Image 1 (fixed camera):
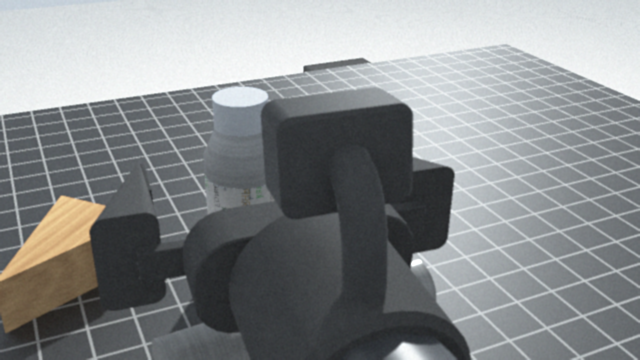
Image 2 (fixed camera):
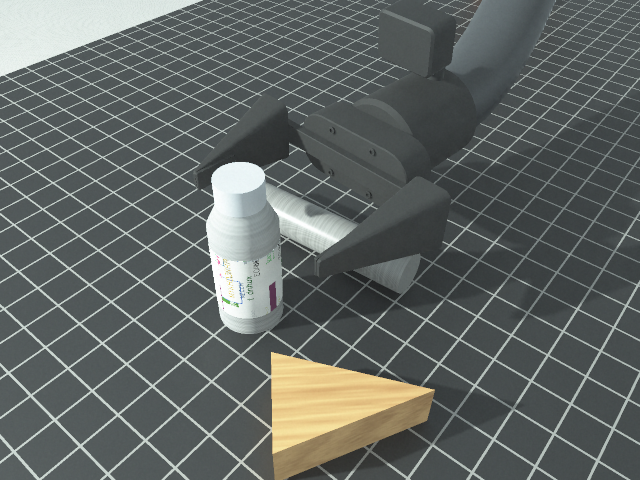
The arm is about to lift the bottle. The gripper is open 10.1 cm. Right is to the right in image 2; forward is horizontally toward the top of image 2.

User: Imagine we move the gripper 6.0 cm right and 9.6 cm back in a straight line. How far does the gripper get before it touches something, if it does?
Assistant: About 3.1 cm
